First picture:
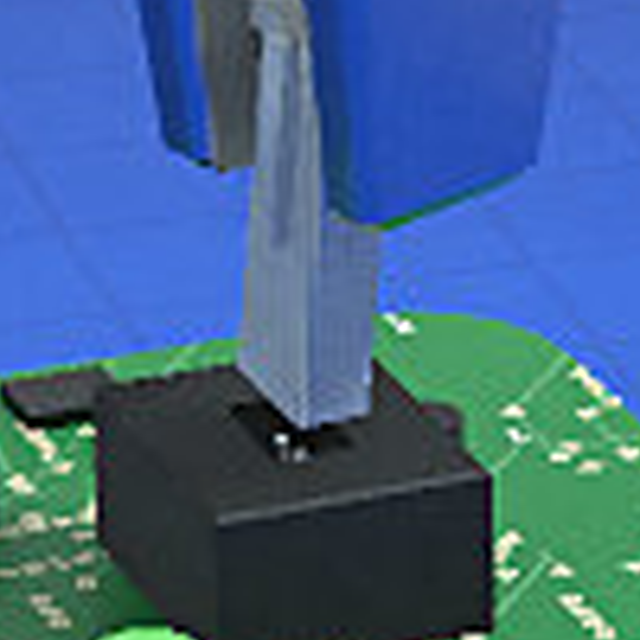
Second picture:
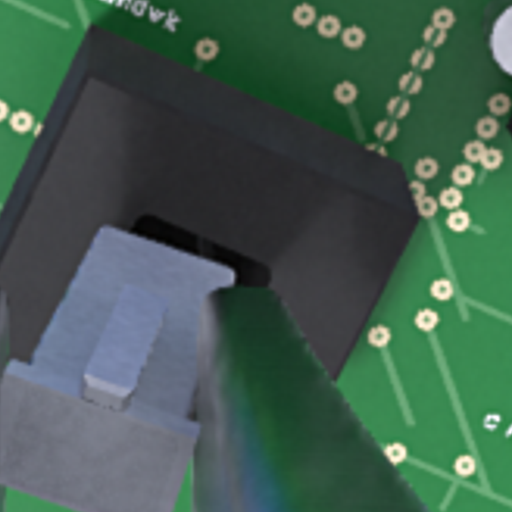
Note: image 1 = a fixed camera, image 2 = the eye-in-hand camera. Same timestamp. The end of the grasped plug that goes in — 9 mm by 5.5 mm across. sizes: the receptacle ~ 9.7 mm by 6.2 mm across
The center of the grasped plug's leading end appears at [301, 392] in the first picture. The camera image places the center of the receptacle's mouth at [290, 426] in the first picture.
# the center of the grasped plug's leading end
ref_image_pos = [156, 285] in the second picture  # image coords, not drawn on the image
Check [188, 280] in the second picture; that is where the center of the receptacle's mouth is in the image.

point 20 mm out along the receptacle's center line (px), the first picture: [285, 155]
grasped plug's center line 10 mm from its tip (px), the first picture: [312, 264]
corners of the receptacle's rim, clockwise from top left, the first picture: [222, 406], [306, 392], [358, 446], [274, 461]
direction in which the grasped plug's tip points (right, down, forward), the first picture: [-0.14, 0.82, 0.56]
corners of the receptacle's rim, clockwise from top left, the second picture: [140, 209], [276, 269], [235, 351], [100, 292]
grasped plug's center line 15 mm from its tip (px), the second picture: [121, 368]
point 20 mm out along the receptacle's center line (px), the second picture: [196, 401]
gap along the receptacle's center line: 3.6 mm
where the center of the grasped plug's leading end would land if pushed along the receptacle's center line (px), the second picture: [156, 266]
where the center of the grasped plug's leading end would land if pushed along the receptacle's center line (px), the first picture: [302, 439]
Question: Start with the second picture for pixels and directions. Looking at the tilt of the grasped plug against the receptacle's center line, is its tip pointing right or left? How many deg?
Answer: 8° right
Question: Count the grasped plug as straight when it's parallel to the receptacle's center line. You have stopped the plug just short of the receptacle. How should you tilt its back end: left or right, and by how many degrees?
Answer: Right, 8°
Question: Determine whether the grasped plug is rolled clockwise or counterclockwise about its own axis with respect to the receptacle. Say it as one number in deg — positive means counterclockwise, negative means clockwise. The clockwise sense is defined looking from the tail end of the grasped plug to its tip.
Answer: 8
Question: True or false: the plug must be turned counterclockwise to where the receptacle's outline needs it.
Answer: False
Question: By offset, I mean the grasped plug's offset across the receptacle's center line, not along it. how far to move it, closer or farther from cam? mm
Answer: farther, 1.1 mm
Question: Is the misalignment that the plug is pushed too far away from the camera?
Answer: No
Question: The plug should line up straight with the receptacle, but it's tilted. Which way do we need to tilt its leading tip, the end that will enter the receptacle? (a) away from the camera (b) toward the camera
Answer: b
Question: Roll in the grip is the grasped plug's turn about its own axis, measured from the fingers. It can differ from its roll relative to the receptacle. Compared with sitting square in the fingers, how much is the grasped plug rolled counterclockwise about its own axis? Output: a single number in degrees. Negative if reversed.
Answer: -15
